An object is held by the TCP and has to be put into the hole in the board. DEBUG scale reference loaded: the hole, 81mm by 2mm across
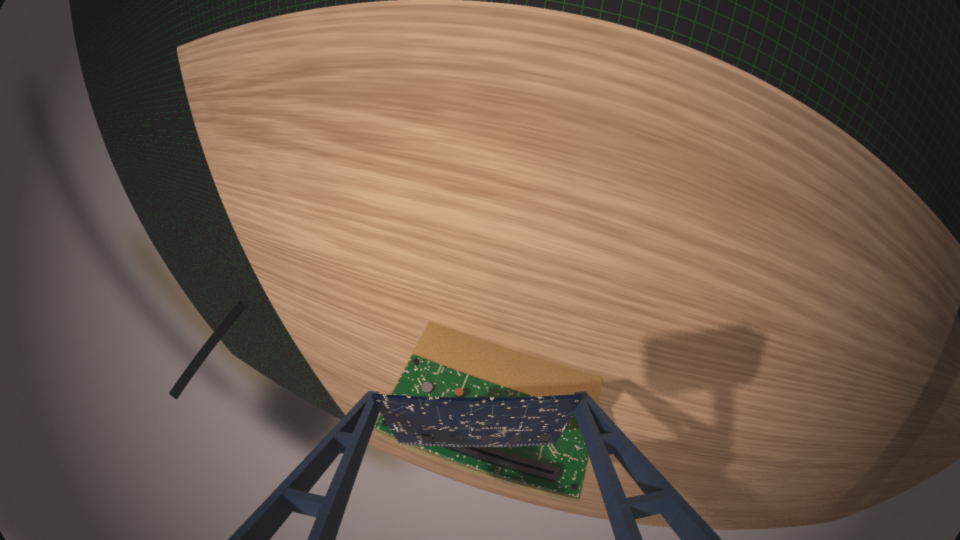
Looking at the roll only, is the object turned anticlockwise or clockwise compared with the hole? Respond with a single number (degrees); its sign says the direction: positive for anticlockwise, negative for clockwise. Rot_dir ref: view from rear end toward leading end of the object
18.5

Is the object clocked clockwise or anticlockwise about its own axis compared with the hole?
Anticlockwise

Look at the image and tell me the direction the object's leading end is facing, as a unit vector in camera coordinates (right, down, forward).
[0.00, 0.74, 0.67]

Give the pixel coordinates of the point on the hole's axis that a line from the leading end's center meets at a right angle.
[499, 440]

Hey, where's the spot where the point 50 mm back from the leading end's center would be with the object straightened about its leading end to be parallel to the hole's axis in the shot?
[489, 414]

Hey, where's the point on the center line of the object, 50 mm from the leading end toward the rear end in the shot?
[476, 406]

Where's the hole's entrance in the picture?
[491, 454]

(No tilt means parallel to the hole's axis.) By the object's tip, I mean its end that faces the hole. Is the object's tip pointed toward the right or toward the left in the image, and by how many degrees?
Toward the right, 5.7°

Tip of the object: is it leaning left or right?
Right.

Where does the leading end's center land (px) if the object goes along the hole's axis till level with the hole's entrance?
[472, 458]

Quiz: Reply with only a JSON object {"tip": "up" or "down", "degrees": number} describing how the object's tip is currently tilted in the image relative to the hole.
{"tip": "down", "degrees": 4.2}

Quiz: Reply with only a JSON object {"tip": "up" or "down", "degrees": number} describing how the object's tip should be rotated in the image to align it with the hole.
{"tip": "up", "degrees": 4.2}

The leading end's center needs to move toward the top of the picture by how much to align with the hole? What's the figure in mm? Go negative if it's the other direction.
3

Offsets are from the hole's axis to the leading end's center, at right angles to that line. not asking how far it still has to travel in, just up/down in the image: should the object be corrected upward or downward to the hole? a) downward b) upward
b

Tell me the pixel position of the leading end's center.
[477, 445]
